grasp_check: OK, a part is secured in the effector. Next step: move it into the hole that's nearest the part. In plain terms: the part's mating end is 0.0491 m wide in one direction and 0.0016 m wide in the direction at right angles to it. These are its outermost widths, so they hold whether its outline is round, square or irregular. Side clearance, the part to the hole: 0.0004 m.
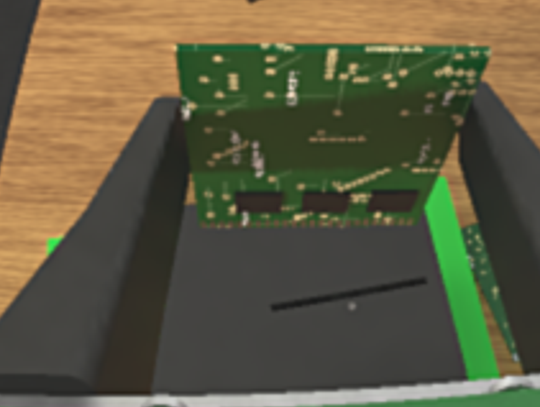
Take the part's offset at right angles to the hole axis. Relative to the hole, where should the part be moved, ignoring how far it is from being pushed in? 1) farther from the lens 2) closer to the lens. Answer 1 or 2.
1

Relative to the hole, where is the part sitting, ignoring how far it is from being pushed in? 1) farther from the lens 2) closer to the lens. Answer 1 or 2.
2

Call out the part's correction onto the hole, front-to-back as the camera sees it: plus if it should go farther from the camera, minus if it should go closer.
+8.8 mm

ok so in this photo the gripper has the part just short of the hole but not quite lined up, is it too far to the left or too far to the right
too far to the left

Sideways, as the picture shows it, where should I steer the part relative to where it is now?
Further right

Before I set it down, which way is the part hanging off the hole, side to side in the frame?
Left

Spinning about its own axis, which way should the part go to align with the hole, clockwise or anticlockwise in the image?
It should go anticlockwise.

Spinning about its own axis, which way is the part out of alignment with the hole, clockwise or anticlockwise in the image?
It's out clockwise.

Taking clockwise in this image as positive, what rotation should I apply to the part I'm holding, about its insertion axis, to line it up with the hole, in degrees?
-8°

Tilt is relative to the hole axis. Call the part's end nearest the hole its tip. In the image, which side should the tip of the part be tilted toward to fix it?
Right

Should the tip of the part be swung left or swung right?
It should be swung right.
